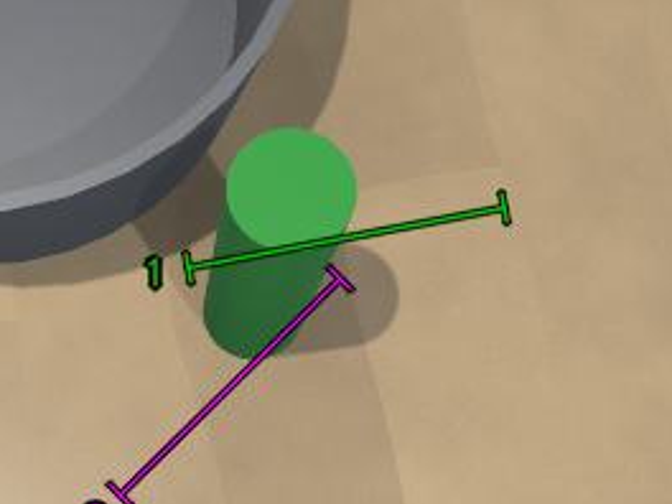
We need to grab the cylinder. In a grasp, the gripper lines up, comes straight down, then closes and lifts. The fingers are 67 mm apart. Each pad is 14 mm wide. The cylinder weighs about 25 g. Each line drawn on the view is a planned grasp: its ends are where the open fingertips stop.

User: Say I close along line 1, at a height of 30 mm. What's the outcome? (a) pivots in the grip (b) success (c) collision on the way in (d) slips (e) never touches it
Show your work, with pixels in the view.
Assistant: Open fingertips: (188, 267) and (504, 207)
Way in: clear.
The fingers overlap it by 34 mm from their tips.
Width at the pads: 22 mm
Once gripped, the pads press on it head-on.
Weight: about 25 g
Center of mass: (269, 258), 2 mm horizontally from the middle of where it's gripped
The pads can hold that.
Answer: b
